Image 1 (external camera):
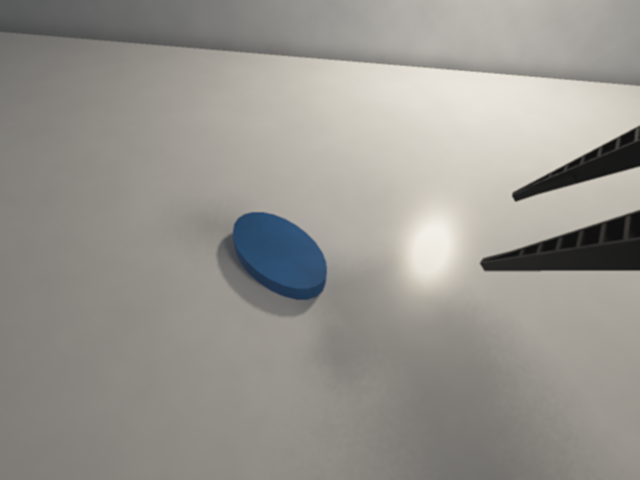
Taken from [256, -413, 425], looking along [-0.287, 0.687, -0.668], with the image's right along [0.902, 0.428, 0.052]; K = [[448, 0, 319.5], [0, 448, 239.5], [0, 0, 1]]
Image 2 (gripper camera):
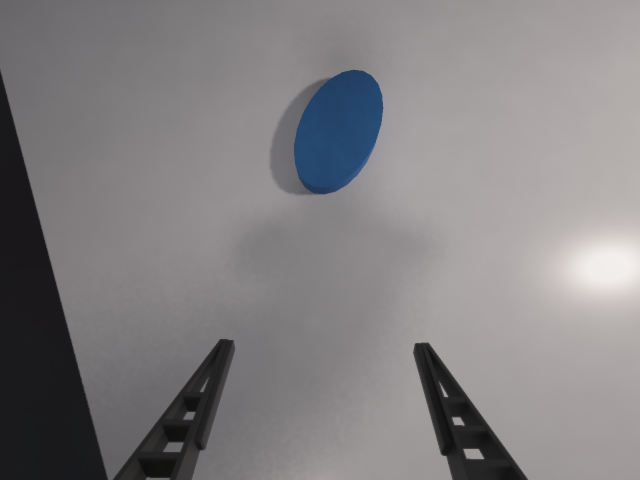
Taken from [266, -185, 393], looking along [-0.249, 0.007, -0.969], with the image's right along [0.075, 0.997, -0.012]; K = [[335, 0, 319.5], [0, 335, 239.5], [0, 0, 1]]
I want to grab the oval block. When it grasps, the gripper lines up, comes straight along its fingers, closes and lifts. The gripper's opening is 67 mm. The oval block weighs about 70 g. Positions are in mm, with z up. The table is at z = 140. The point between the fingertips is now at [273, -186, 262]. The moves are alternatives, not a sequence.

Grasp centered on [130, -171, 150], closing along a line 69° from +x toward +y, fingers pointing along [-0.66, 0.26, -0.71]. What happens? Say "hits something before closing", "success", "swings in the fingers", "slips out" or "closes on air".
success

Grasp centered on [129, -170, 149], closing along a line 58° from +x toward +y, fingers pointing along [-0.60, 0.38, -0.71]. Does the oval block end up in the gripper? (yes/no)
yes

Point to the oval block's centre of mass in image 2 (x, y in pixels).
[338, 130]
